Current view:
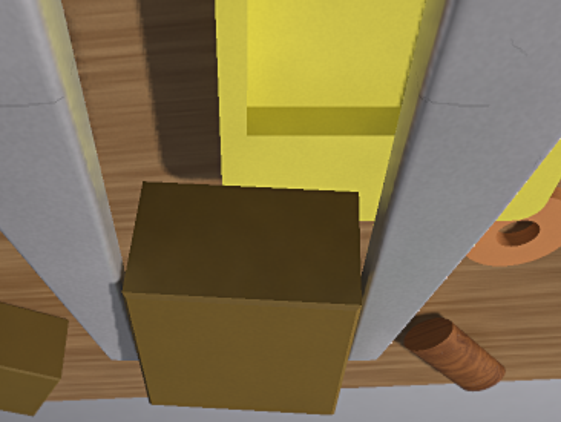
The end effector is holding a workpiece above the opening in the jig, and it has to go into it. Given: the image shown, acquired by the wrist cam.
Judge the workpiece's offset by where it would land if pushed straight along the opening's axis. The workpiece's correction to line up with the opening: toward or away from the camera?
Toward

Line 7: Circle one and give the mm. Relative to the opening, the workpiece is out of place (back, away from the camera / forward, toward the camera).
Back, away from the camera, 16.3 mm

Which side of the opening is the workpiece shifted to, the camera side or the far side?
The far side, 16.3 mm.

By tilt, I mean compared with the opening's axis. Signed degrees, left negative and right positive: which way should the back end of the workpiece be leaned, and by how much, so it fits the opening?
+3.3°

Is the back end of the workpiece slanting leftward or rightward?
It slants leftward.

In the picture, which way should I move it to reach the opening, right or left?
right

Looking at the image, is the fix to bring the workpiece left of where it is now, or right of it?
The fix is to bring it right.

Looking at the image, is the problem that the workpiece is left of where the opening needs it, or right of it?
It's left of it.

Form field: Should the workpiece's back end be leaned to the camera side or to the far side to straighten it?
The back end should be leaned 3.7° to the far side.
